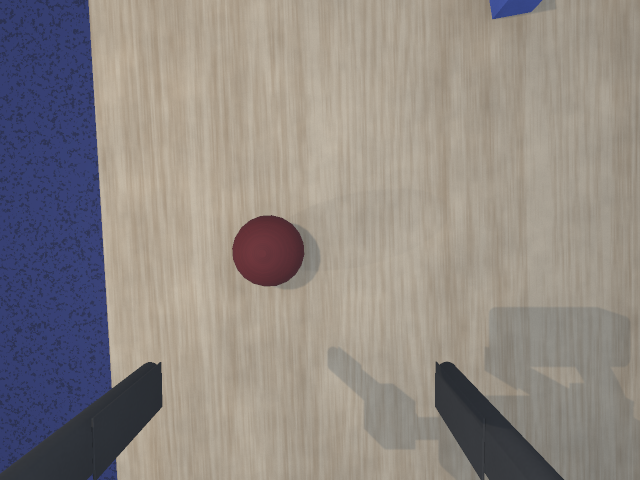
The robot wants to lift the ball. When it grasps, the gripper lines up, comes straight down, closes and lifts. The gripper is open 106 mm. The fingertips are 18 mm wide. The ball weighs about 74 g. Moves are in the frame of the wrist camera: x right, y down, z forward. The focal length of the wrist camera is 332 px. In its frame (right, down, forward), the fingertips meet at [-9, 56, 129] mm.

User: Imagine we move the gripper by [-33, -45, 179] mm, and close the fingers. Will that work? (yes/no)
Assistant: yes

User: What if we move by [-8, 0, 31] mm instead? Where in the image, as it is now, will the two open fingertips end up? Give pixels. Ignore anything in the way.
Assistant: [177, 356] and [396, 355]

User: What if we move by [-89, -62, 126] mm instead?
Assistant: [123, 232] and [261, 232]

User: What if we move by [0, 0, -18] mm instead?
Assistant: [135, 408] and [453, 408]

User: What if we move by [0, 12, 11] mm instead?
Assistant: [174, 402] and [425, 402]

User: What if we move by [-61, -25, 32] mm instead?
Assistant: [67, 305] and [285, 304]

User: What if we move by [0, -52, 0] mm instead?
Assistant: [162, 251] and [435, 250]

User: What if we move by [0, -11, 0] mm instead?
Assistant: [162, 355] and [435, 355]

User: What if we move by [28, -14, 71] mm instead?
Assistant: [264, 310] and [441, 309]
